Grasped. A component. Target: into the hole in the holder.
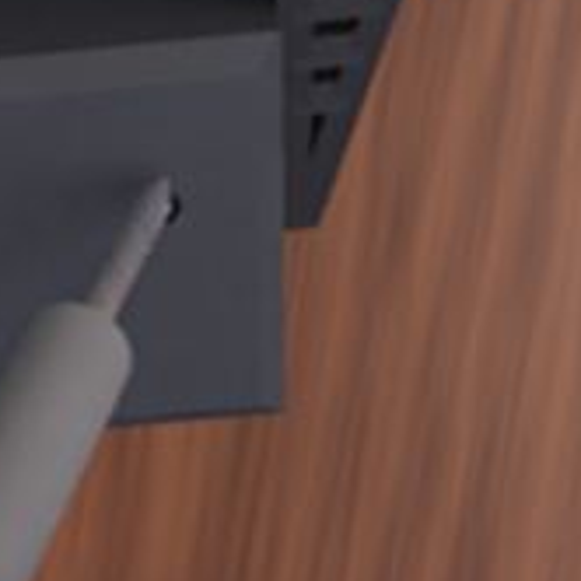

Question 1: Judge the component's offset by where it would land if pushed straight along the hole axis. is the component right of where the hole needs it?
yes

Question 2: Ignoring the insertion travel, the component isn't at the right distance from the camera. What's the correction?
Move it farther from the camera.

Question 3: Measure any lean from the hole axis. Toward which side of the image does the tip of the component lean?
Right

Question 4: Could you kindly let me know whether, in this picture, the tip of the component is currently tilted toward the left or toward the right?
The tip is tilted toward the right.
